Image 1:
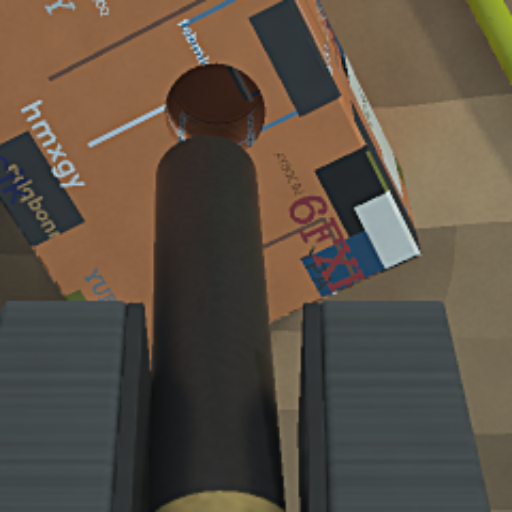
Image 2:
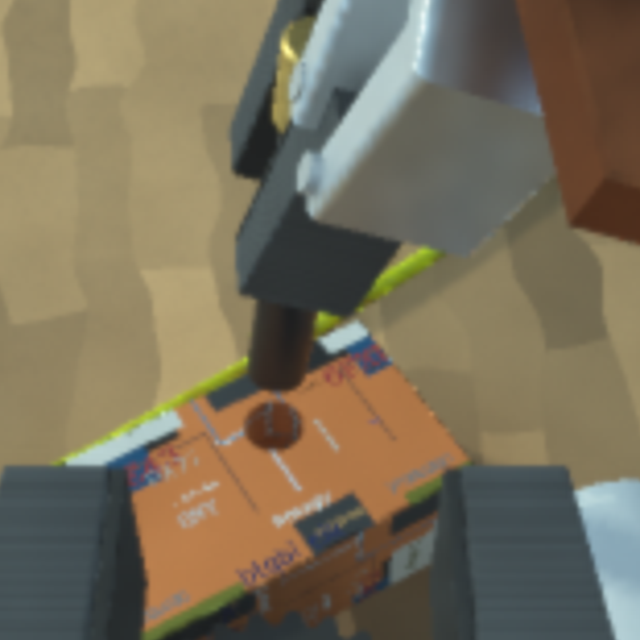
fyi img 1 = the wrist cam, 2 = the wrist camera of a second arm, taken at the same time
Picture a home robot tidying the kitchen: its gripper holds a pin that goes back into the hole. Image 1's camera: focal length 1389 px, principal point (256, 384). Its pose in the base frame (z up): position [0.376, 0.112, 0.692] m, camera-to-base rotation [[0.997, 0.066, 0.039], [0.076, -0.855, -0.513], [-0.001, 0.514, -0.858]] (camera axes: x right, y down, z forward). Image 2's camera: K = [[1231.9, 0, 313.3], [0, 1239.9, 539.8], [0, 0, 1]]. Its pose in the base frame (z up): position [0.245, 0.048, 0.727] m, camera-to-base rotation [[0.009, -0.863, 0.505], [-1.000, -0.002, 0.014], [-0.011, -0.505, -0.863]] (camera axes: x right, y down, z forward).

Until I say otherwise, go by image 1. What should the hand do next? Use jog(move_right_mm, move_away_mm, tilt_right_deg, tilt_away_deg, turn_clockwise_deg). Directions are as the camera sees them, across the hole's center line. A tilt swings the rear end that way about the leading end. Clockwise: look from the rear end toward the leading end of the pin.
jog(0.3, -1.1, -3, -8, 0)
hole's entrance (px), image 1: (214, 112)
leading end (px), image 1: (206, 180)
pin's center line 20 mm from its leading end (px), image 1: (210, 298)
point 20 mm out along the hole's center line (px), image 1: (209, 183)
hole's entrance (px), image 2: (274, 426)
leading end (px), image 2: (276, 369)
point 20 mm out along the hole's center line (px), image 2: (269, 355)
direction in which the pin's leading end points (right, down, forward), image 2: [-0.14, 0.55, 0.83]
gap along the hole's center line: 16.6 mm
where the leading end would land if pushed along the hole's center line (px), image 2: (279, 427)
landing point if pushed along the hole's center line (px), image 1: (211, 121)
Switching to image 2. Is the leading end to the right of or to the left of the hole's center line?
right
